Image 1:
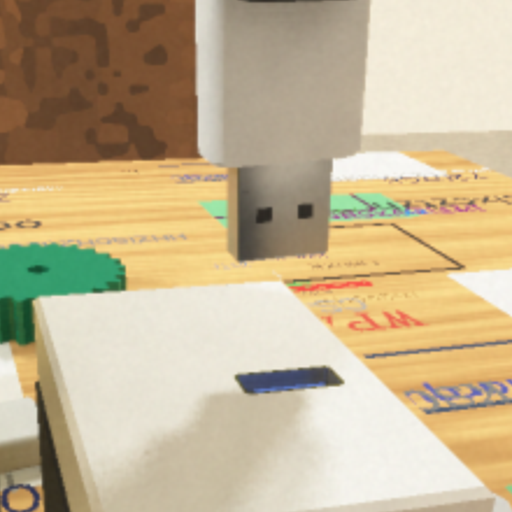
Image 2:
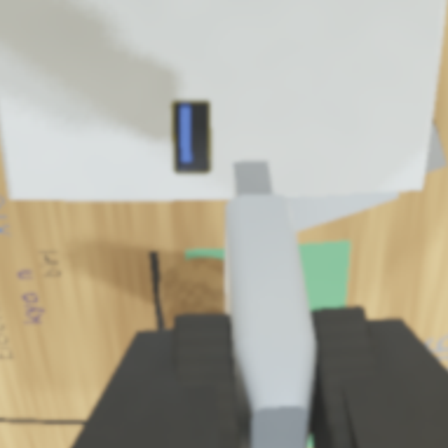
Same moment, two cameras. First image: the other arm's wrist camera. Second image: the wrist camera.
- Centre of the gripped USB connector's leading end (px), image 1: (277, 252)
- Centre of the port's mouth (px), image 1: (289, 379)
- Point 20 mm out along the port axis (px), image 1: (302, 223)
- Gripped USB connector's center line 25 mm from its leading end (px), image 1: (282, 37)
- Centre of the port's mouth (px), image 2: (191, 138)
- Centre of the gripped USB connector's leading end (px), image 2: (250, 197)
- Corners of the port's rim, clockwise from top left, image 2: (173, 102), (208, 101), (209, 172), (175, 172)
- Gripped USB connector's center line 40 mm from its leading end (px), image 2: (277, 432)
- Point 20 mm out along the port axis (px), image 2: (193, 227)
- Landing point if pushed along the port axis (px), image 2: (244, 137)
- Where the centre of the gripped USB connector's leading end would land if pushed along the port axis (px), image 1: (270, 355)
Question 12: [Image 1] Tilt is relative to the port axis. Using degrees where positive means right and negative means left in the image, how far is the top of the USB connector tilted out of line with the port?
-3°
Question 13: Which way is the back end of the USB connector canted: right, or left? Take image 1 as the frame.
It's canted left.
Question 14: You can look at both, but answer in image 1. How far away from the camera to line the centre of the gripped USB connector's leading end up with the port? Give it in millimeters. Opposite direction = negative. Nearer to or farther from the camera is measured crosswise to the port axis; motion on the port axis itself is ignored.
-7
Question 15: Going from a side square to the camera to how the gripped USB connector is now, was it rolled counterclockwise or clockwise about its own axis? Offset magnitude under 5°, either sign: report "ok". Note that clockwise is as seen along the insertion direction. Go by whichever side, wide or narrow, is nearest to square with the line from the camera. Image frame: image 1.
Counterclockwise
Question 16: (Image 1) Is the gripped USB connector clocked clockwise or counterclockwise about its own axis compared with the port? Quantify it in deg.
Counterclockwise, 1°
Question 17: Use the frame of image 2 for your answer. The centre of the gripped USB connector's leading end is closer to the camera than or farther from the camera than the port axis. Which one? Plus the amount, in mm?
0 mm
